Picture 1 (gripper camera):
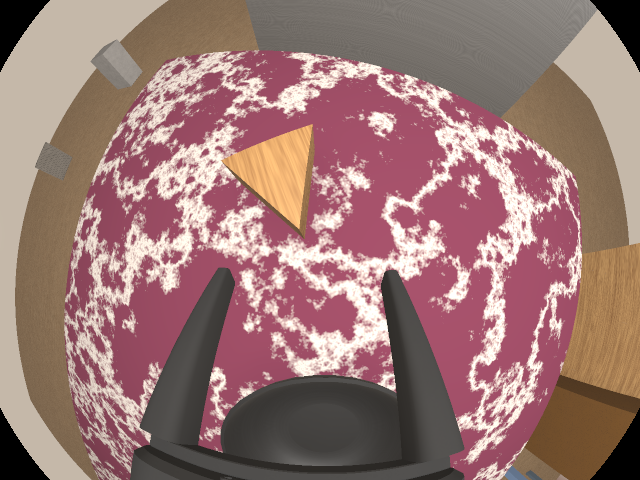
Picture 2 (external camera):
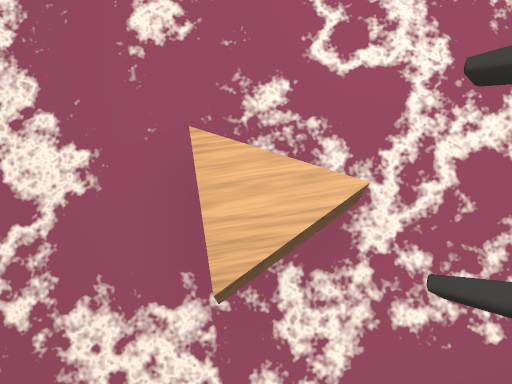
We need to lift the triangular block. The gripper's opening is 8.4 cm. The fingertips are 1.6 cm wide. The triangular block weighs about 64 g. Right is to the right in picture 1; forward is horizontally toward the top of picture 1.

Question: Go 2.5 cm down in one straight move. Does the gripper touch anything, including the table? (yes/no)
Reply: no
